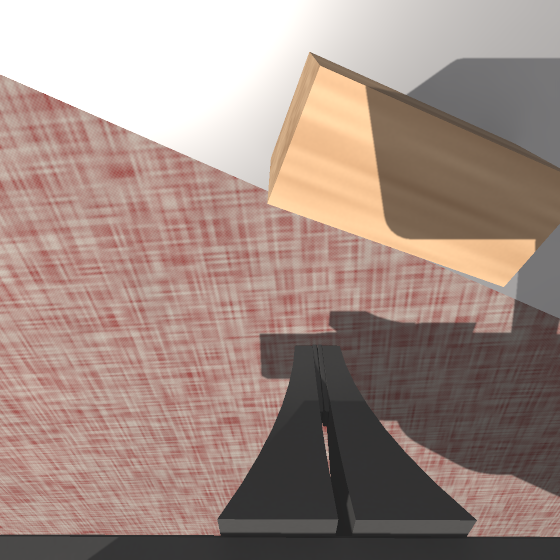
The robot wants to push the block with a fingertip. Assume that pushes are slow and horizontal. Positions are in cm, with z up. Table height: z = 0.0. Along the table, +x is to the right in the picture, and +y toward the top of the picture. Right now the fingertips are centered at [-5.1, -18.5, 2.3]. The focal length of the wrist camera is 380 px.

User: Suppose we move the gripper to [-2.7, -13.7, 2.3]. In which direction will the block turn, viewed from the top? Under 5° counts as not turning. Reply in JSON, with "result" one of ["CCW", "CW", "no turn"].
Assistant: {"result": "CCW"}

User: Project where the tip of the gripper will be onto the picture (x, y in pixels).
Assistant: [441, 194]

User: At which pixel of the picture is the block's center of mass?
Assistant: [407, 169]

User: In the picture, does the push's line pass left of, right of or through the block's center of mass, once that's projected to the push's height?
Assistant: Right of it
